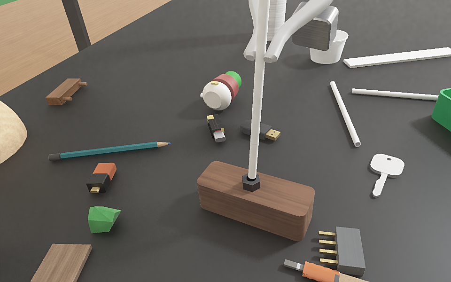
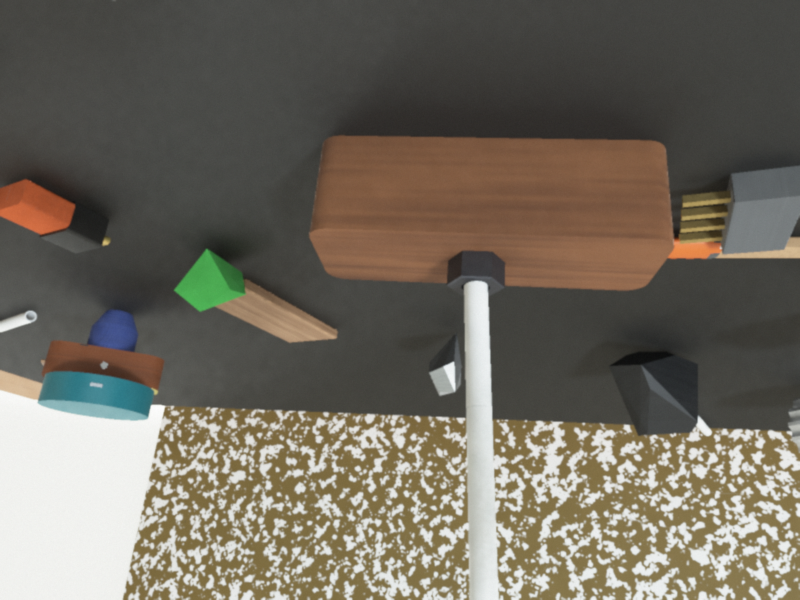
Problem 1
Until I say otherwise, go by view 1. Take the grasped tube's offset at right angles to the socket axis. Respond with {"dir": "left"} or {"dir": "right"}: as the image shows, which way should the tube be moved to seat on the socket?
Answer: {"dir": "left"}
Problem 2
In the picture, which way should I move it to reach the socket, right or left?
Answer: left
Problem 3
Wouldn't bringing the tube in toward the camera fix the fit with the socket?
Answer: Yes
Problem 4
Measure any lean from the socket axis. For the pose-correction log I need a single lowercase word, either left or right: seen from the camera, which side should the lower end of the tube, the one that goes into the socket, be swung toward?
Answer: right
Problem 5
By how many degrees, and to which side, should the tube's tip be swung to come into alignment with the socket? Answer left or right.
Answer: 4 degrees, right
